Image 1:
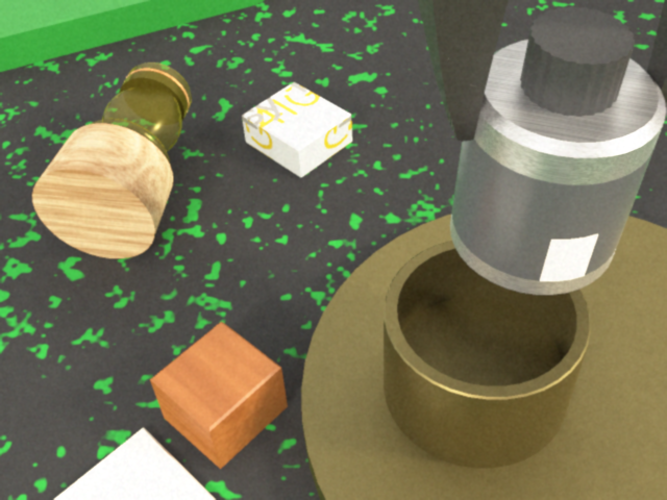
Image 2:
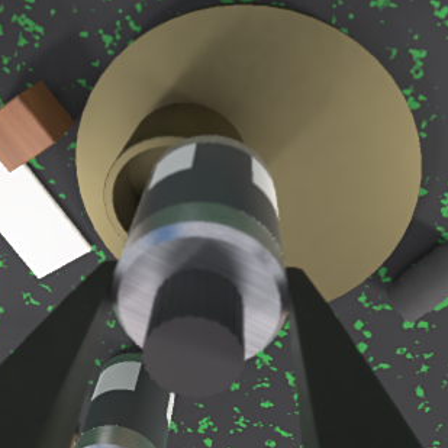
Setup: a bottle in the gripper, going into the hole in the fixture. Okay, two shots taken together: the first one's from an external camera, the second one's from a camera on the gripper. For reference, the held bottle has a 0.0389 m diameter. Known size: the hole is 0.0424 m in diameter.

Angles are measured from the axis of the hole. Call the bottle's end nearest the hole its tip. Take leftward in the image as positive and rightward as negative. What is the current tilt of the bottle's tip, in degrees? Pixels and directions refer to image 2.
2.3°

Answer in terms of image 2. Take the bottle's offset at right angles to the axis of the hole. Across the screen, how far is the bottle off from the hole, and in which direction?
11.1 mm to the right

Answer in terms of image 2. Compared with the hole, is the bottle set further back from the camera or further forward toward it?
Further forward
